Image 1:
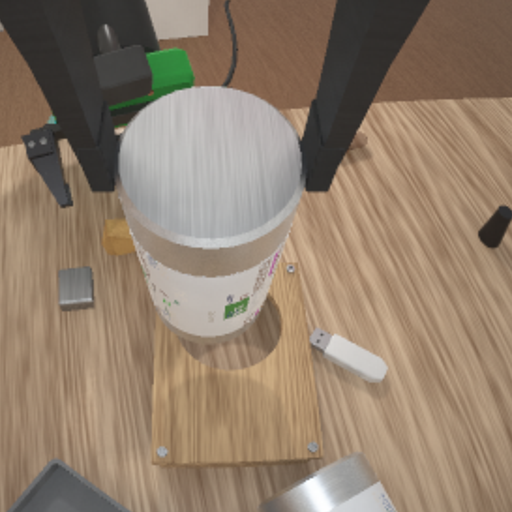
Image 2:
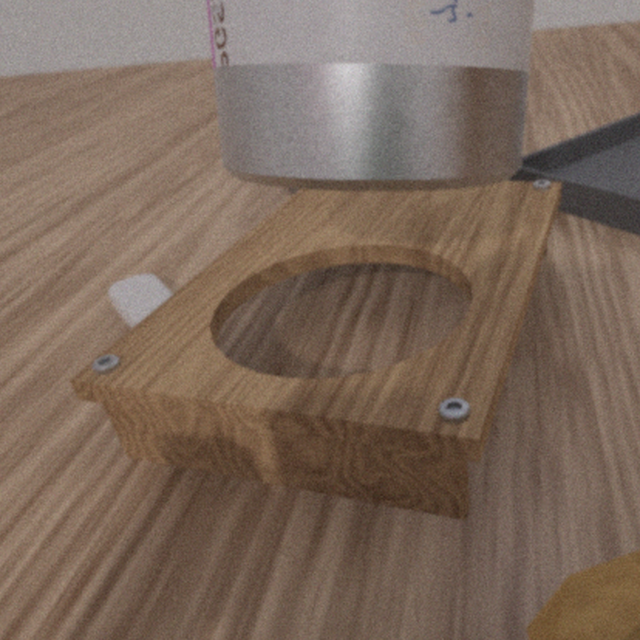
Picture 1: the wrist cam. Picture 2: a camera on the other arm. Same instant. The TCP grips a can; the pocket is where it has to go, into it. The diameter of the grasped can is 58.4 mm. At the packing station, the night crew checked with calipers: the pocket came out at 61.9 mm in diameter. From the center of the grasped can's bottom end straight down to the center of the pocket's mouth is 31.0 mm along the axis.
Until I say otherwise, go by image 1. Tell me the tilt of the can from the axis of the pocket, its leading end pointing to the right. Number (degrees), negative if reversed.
0

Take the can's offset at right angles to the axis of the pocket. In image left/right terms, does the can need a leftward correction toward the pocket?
No

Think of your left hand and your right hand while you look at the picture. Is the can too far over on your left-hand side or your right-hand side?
It's too far over on the left-hand side.

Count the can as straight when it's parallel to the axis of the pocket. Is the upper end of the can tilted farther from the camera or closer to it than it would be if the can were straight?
closer

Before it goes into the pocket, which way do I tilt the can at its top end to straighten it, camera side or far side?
Far side
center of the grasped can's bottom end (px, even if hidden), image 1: (208, 290)
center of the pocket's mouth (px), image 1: (228, 320)
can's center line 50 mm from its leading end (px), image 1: (209, 252)
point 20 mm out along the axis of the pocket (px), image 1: (231, 302)
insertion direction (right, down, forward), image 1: [0.03, 0.63, 0.78]
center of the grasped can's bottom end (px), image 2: (373, 173)
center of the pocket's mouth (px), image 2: (341, 300)
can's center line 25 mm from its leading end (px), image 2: (372, 34)
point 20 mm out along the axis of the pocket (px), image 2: (327, 220)
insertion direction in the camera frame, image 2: [0.10, 0.82, 0.56]
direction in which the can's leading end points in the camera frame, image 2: [-0.01, 0.93, 0.38]
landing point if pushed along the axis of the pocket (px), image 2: (389, 307)
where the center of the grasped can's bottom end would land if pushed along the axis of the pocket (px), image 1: (206, 319)
